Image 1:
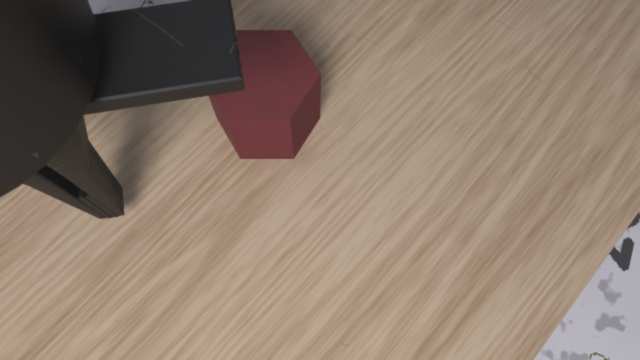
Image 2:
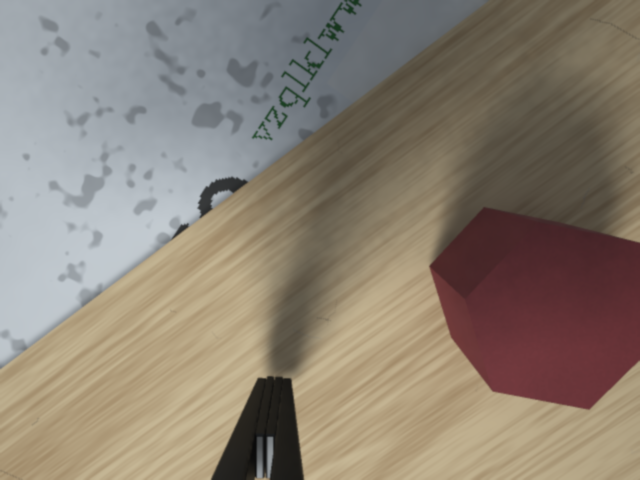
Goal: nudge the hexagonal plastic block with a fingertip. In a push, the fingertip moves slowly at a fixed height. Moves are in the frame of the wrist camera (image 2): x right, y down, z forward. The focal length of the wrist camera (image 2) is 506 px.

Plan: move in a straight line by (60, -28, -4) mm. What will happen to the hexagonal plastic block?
It slides along with almost no turn.

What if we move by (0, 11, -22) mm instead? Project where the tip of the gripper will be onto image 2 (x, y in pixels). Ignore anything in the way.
(266, 469)

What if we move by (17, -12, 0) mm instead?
(335, 350)

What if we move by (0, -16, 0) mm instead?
(274, 339)
